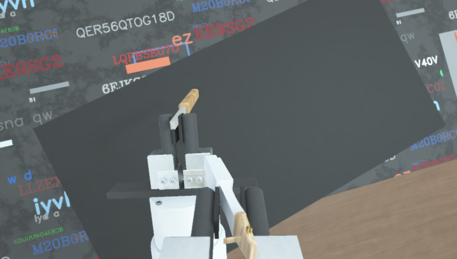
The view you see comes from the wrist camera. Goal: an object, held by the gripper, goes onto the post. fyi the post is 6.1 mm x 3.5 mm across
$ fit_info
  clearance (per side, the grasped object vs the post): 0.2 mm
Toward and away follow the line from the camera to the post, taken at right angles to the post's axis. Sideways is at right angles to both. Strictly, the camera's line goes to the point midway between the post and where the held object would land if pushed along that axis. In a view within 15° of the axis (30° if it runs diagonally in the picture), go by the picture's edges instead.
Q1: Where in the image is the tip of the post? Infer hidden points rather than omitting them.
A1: (172, 125)

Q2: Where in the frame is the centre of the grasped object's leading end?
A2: (209, 162)

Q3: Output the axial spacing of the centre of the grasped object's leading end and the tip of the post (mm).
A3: 5.9

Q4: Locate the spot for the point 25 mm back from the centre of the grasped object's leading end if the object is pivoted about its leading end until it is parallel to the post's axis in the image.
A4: (207, 179)

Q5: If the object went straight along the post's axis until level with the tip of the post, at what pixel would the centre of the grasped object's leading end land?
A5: (210, 158)

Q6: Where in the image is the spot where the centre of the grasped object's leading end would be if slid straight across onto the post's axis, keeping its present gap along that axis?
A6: (170, 128)

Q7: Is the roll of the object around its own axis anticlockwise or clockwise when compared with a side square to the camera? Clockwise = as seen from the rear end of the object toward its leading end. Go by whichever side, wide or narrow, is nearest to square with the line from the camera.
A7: Clockwise

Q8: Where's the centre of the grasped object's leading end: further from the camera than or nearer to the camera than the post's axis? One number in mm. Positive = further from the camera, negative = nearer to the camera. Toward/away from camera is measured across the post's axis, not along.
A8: 14.9

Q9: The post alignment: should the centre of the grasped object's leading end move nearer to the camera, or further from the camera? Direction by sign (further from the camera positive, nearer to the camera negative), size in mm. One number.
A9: -14.9

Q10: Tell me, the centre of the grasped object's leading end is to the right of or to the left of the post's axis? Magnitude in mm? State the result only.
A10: 35.7 mm right

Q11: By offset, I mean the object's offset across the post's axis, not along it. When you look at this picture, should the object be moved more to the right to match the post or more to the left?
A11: left

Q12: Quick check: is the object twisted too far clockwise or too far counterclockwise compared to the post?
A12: clockwise

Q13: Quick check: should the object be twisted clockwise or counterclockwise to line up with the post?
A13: counterclockwise

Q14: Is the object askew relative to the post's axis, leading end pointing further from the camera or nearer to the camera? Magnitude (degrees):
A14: 6.7 degrees further

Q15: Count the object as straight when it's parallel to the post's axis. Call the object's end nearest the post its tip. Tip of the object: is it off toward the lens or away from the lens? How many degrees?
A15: Away from the lens, 6.7°

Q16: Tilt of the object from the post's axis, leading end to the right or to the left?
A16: Left

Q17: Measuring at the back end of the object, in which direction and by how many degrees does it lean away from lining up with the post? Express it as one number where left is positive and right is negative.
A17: -13.9°
